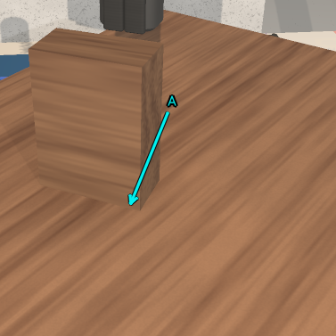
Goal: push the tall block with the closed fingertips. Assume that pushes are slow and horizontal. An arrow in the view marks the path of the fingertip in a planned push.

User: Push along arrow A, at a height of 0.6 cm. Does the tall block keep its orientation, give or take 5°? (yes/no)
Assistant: no
